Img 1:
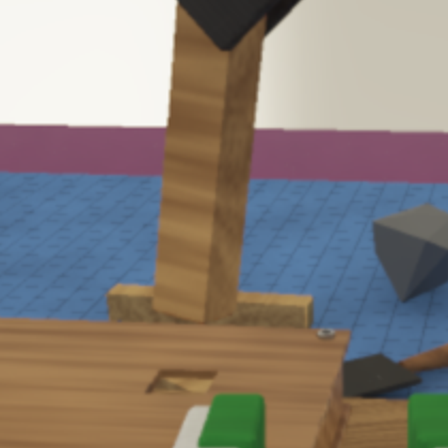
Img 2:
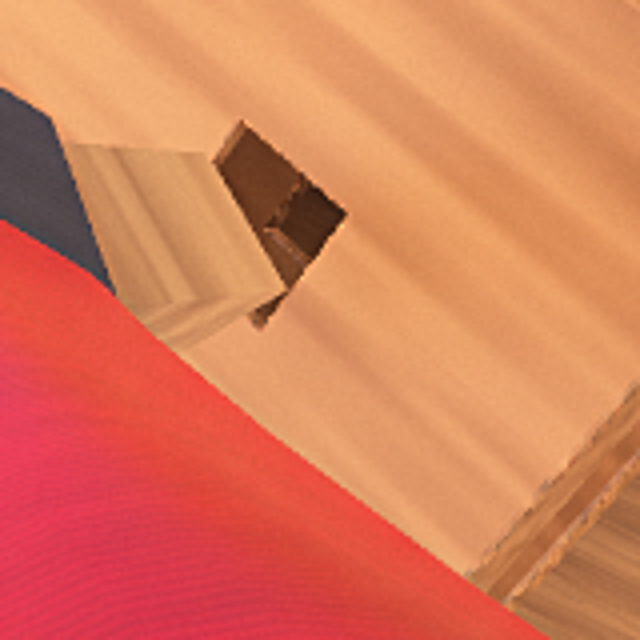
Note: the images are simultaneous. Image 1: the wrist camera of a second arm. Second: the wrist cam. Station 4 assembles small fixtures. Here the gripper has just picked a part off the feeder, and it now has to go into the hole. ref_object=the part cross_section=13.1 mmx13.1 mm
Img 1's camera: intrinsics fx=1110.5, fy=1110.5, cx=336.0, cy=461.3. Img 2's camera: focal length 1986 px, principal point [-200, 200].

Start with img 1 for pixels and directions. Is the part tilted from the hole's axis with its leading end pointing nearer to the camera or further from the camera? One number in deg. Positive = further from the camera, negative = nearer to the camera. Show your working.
If it were straight, the part would be seen about 70° from end-on
It's seen about 75° from end-on
Its back end leans 75 - 70 = 5° further from the camera, so its leading end points nearer to the camera
So: -5
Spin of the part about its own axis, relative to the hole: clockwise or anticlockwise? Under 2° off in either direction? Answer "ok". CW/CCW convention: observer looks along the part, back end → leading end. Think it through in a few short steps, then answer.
Across its leading end, its midline runs from [171, 307] to [217, 319]
Matched to the hole, that would run from [168, 309] to [220, 317]
So it's rolled about 19° clockwise
So: clockwise
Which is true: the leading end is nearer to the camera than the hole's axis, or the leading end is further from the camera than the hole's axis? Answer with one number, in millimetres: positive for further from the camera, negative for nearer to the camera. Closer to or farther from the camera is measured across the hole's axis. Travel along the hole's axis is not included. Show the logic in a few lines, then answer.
Img 1: leading end at [194, 313], hole at [181, 381]
Img 2: leading end at [184, 261], hole at [249, 224]
Let g be the gap along the axis, d the offset away from img 1's camera, and s the offset to the right in img 1
s ≈ 4.0 mm
In img 1 it looks 14.7 mm out along the axis: 0.91 g + 0.4 d = 14.7
In img 2 it looks 2.8 mm across the axis (down is positive): -0.9 d + 0.43 s = 2.8
Solving: g = 16.7 mm, d = -1.2 mm
So: -1.2
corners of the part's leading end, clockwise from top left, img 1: [156, 311], [186, 303], [231, 315], [202, 324]
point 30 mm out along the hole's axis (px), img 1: [170, 253]
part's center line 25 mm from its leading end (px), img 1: [204, 198]
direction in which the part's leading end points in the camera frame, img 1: [-0.13, 0.92, 0.37]
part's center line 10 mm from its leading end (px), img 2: [139, 263]
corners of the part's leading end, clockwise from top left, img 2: [94, 236], [207, 164], [279, 286], [161, 357]
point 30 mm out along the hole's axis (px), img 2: [60, 232]
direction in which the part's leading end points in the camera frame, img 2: [0.52, 0.01, 0.85]
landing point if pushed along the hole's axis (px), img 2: [281, 254]
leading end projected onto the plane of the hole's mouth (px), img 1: [199, 382]
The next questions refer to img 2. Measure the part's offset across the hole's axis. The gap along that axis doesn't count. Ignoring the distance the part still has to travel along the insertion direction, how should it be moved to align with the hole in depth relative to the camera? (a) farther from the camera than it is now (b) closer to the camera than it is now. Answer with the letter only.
a
